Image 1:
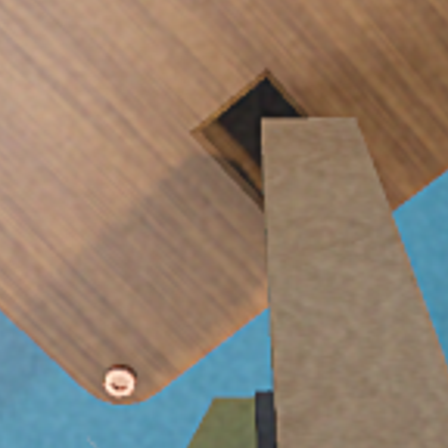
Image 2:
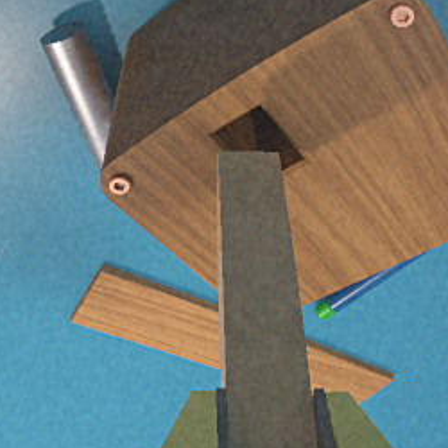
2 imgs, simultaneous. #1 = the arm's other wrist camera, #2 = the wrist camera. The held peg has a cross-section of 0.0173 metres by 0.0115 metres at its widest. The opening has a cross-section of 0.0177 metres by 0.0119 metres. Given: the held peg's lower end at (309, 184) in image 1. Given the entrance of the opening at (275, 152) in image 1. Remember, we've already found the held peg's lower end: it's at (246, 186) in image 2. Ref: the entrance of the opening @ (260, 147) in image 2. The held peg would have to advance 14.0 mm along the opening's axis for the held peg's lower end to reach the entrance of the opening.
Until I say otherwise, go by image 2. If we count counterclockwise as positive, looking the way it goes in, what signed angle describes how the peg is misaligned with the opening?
-38°

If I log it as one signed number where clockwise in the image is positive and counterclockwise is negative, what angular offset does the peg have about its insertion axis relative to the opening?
38°

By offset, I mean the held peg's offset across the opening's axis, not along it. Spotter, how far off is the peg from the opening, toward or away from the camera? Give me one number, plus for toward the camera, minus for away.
+0.8 mm

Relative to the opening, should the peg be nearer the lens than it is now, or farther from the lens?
Farther
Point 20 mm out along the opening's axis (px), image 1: (279, 198)
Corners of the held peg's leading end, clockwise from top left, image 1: (260, 119), (355, 117), (355, 246), (265, 249)
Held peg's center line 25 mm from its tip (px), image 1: (322, 258)
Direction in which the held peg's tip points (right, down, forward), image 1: [0.01, -0.52, 0.86]
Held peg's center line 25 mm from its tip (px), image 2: (253, 276)
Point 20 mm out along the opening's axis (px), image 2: (267, 206)
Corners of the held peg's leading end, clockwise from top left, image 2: (218, 151), (278, 152), (271, 218), (216, 217)
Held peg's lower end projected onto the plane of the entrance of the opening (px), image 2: (242, 146)
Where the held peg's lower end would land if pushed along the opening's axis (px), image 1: (303, 153)
